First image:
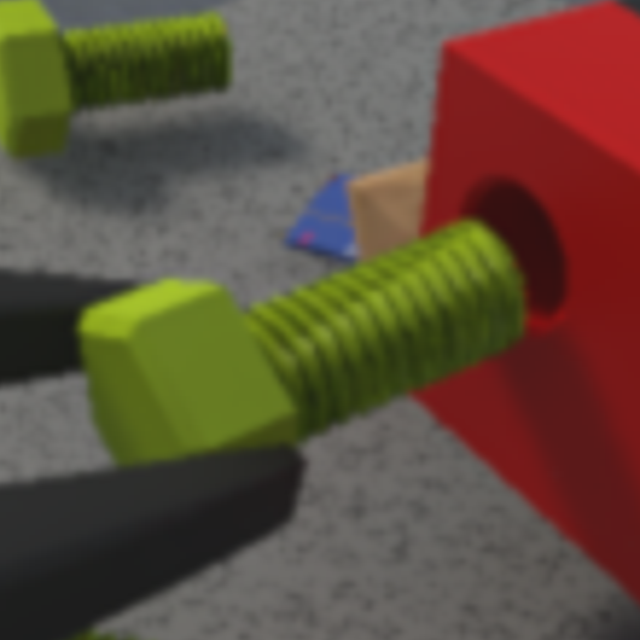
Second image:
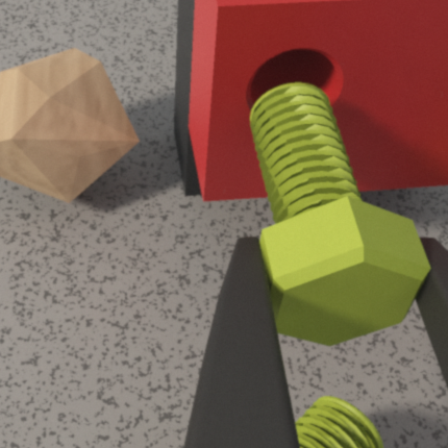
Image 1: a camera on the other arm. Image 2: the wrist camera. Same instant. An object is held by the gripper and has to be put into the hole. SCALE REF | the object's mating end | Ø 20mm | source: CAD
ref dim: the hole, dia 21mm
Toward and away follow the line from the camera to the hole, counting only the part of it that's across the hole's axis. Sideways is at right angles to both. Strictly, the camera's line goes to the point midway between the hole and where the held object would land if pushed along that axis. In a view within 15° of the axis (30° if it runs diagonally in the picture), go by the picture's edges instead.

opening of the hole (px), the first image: (511, 257)
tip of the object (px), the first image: (486, 285)
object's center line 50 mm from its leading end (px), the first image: (180, 416)
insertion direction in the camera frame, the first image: [0.82, -0.31, 0.48]
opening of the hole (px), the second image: (294, 88)
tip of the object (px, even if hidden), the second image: (288, 111)
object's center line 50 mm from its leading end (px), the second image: (337, 280)
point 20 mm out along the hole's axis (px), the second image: (313, 144)
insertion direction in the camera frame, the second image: [-0.10, -0.73, 0.67]
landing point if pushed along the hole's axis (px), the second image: (286, 104)
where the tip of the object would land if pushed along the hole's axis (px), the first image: (500, 280)
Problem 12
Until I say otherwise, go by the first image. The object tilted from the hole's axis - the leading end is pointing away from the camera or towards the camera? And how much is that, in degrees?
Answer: towards, 3°
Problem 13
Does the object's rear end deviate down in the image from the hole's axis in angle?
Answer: yes
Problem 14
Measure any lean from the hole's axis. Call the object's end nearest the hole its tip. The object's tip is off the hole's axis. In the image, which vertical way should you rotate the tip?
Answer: Down
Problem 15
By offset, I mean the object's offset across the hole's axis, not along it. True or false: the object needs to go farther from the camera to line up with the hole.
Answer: False
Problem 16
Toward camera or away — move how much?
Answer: 4.2 mm toward the camera.
